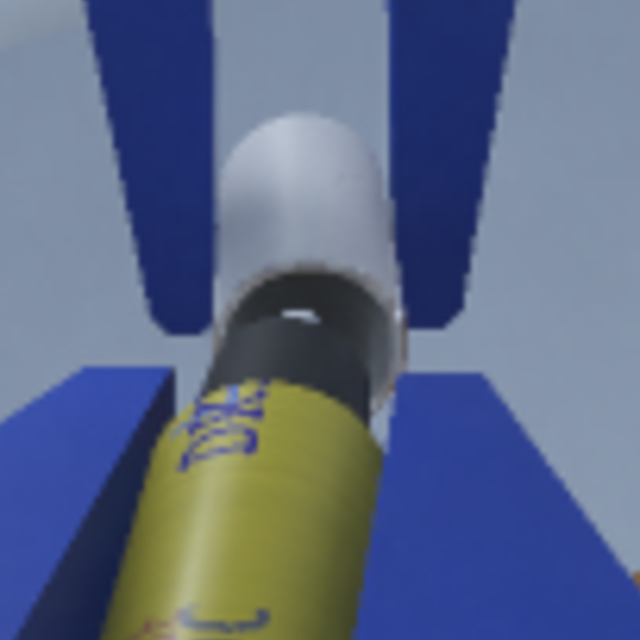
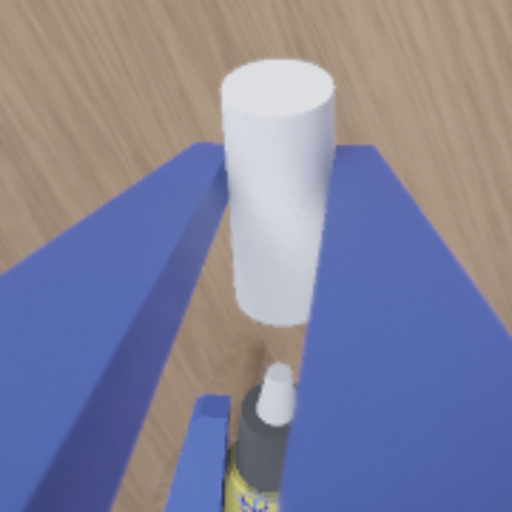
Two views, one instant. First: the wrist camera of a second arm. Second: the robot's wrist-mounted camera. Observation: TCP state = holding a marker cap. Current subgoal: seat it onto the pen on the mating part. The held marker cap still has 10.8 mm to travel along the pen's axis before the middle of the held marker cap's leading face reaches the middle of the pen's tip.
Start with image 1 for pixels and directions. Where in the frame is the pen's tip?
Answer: (299, 332)
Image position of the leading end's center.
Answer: (309, 348)
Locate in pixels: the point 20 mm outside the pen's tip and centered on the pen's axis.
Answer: (319, 223)
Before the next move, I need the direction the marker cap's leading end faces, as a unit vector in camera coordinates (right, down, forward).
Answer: [0.08, 0.33, -0.94]
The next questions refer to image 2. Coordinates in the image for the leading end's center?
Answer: (285, 291)
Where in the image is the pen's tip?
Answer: (279, 372)
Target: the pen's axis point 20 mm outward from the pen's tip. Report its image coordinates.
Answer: (286, 281)
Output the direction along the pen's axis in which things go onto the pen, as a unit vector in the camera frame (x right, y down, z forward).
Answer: [-0.09, 0.84, 0.54]
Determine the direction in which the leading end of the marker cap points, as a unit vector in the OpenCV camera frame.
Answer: [0.01, 0.87, 0.49]
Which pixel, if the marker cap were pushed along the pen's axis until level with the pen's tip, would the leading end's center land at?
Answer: (282, 338)
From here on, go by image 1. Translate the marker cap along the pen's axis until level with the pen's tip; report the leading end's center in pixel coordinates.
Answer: (298, 414)
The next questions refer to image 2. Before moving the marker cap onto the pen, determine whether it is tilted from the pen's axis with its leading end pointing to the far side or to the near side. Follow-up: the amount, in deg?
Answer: 4 degrees to the near side
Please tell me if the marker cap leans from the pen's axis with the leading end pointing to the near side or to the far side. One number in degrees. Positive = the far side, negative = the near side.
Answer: -4
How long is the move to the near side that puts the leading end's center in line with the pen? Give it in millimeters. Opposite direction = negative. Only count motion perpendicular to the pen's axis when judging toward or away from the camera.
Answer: 6.9
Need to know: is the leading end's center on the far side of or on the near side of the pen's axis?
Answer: far side
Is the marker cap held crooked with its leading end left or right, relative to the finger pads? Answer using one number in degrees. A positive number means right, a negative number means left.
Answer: 0
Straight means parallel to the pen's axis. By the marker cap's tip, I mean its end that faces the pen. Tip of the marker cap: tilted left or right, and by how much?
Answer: Right by 5°
